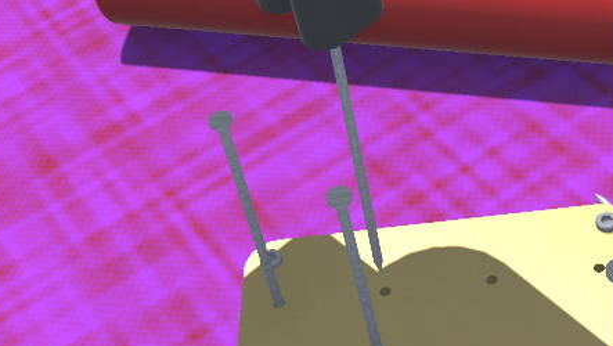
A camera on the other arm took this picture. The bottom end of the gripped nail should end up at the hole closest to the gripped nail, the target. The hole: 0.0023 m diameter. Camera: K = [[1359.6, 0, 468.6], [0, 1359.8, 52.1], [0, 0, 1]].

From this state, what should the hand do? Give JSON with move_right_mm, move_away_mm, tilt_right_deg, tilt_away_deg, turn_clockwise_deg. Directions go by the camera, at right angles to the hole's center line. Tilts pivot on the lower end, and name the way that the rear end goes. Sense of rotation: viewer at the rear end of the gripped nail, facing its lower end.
{"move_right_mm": 0.0, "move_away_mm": 0.0, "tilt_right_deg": -1, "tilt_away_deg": -7, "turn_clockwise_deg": 0}

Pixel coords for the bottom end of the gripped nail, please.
[380, 271]

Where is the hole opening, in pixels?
[385, 291]

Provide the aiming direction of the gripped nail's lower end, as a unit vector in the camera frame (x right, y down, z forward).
[0.11, 0.82, 0.56]

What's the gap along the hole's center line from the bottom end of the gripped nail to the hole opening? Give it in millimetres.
6.0 mm

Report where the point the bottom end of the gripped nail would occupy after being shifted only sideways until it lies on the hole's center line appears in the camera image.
[380, 271]

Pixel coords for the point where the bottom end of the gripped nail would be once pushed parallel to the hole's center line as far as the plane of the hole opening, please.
[385, 291]
